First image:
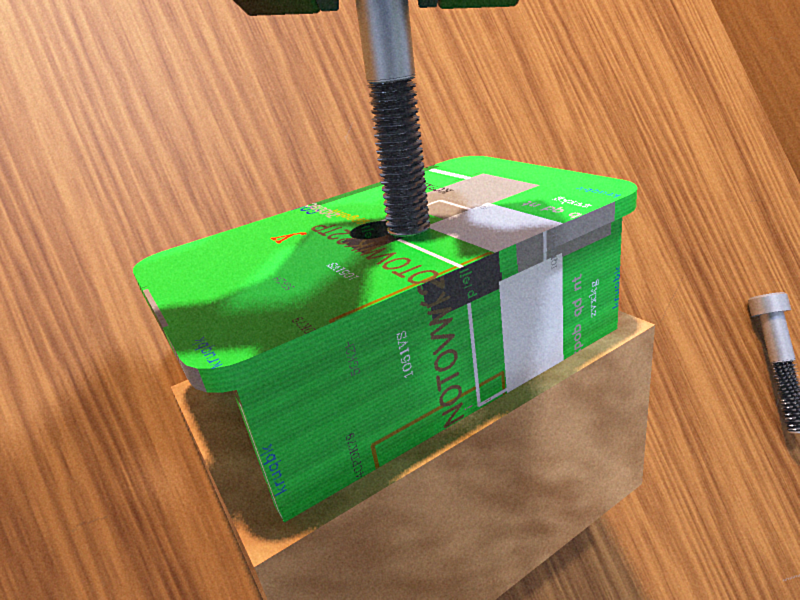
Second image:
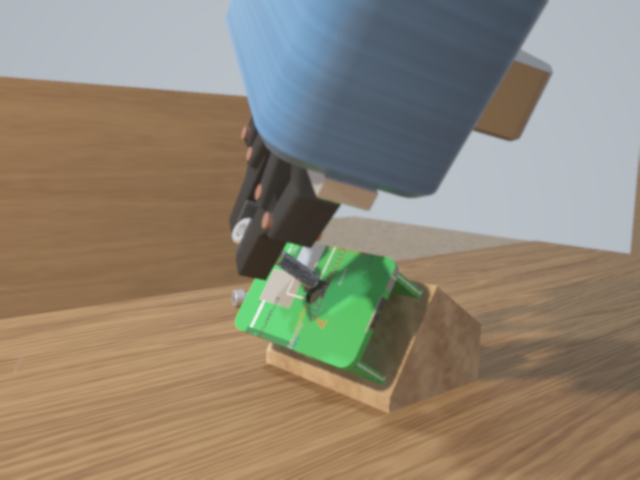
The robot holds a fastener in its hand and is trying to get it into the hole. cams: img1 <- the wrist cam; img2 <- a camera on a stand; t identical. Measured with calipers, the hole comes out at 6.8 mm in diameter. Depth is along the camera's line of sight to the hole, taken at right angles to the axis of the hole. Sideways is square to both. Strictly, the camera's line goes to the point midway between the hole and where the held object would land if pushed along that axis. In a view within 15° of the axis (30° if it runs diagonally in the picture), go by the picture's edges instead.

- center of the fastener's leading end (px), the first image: [408, 229]
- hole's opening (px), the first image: [373, 229]
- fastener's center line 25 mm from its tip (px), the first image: [384, 20]
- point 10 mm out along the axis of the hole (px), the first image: [360, 157]
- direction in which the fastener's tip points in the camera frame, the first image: [0.12, 0.88, 0.46]
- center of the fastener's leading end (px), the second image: [312, 281]
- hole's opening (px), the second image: [313, 294]
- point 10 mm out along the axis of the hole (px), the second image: [295, 282]
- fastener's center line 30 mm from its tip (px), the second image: [256, 240]
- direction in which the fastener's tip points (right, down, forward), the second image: [0.61, 0.50, 0.62]
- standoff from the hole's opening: 0.2 mm
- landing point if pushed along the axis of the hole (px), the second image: [313, 281]
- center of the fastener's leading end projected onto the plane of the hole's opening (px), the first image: [409, 230]
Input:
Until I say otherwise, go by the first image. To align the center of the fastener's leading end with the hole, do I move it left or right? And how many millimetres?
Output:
left, 4.7 mm
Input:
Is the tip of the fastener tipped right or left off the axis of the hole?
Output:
left
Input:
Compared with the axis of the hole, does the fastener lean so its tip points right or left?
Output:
left
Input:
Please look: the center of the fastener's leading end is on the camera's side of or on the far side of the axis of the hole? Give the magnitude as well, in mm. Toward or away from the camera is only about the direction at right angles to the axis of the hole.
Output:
camera's side, 2.8 mm
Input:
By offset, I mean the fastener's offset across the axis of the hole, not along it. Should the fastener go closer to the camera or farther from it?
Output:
Farther
